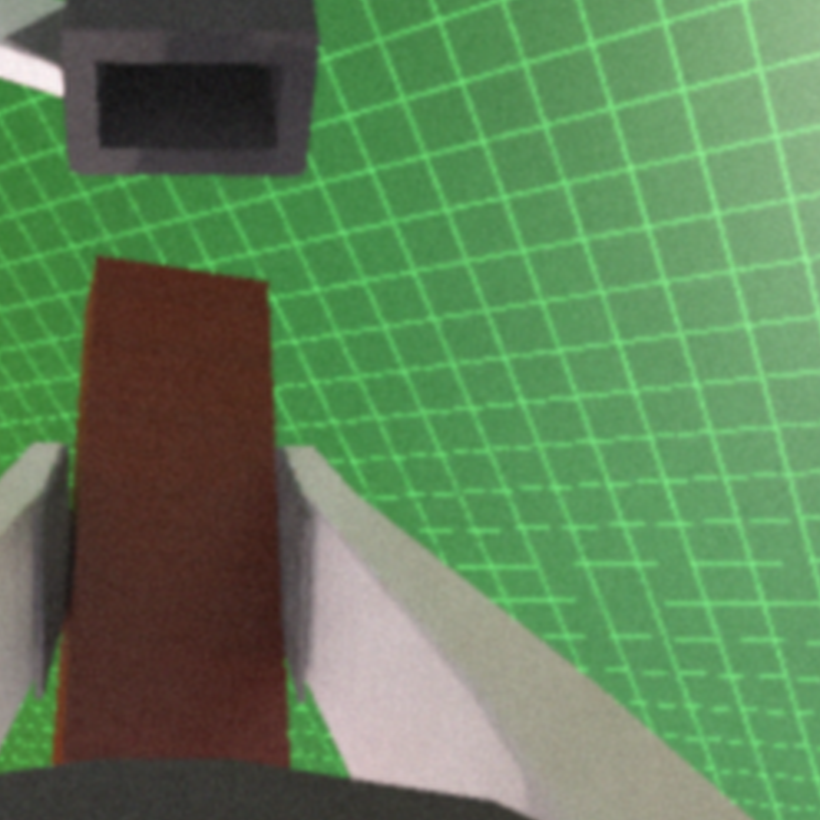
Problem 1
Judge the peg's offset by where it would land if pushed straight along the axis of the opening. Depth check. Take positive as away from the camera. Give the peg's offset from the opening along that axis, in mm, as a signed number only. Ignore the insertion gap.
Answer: +17
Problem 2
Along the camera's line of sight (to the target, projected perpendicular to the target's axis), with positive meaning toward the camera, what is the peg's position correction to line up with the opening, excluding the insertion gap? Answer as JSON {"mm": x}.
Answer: {"mm": 17}
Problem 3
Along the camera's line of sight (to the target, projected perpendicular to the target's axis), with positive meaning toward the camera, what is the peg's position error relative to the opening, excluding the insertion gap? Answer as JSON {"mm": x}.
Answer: {"mm": -17}
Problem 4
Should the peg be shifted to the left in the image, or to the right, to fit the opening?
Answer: It should be shifted to the right.
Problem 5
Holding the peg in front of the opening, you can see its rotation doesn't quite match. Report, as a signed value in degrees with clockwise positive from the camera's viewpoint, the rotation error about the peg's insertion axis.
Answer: +11.0 degrees
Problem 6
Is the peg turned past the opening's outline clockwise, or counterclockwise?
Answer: clockwise
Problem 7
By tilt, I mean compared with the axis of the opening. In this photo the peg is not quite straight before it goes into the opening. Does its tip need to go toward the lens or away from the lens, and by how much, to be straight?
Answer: Away from the lens, 6.1°
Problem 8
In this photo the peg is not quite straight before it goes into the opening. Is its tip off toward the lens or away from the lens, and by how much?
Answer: Toward the lens, 6.1°
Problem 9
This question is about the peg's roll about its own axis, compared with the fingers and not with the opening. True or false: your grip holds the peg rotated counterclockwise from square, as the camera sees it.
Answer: False
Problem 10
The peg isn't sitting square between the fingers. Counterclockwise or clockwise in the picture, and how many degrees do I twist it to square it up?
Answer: Counterclockwise, 11.0°
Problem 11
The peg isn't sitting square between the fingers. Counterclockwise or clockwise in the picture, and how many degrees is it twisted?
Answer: Clockwise, 11.0°
